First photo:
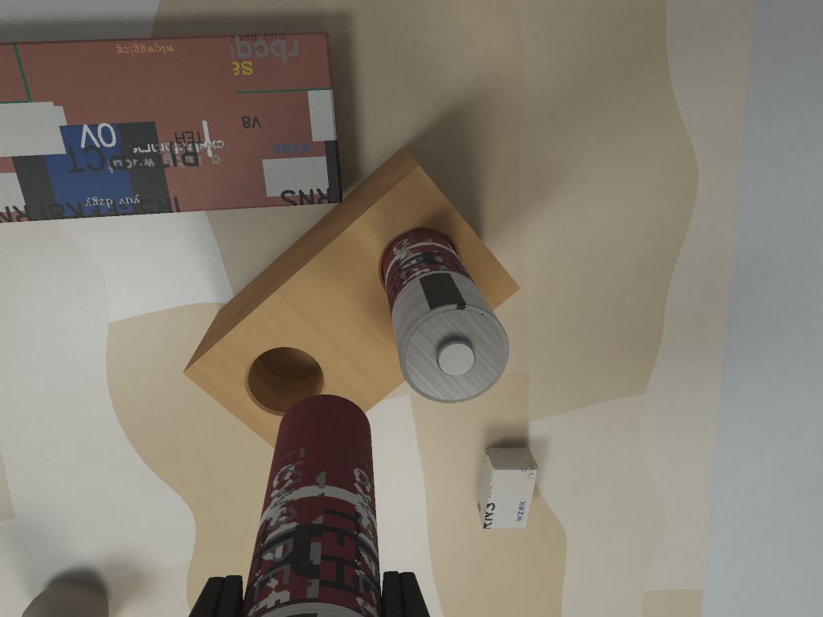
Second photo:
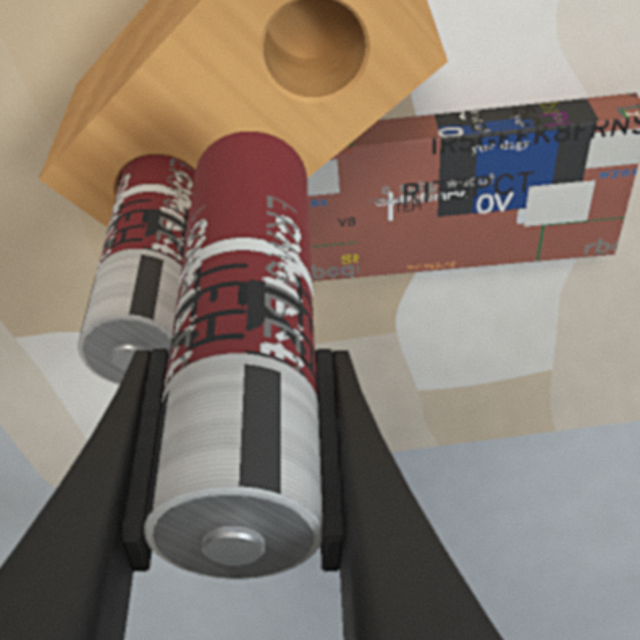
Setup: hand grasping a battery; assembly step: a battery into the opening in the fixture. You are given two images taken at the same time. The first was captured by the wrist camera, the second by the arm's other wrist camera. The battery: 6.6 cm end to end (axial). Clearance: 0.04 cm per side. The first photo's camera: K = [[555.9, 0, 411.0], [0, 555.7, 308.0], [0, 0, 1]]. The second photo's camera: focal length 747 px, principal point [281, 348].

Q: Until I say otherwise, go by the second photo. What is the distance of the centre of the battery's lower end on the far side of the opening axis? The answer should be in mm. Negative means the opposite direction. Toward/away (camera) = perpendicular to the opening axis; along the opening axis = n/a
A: 6.5
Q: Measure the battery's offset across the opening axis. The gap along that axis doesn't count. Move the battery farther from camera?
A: No
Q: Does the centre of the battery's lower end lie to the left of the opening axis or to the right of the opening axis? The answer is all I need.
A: Left
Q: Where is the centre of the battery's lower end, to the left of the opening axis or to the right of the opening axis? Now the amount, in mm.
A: Left, 11.1 mm
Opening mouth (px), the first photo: [285, 381]
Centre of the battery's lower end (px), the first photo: [325, 433]
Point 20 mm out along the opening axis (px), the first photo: [276, 425]
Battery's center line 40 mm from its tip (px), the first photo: [313, 604]
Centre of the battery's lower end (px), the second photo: [251, 180]
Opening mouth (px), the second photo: [314, 51]
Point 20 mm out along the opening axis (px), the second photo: [318, 104]
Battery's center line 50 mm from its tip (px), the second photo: [239, 423]
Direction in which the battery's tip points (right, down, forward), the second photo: [0.00, -0.72, 0.69]
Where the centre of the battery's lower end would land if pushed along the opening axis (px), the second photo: [255, 85]
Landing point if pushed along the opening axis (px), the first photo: [330, 359]
